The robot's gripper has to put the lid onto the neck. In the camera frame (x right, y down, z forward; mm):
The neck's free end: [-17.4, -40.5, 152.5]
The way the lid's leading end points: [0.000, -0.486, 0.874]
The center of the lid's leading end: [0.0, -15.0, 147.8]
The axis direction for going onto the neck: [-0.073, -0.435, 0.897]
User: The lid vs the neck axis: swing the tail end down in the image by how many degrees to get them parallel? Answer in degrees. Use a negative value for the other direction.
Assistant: -3

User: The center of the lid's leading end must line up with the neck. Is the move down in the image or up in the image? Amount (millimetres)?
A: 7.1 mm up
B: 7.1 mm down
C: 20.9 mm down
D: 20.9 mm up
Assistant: D

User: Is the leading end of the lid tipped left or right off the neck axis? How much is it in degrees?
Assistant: Right, 4 deg

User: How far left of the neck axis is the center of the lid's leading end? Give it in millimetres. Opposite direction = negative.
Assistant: -16.3
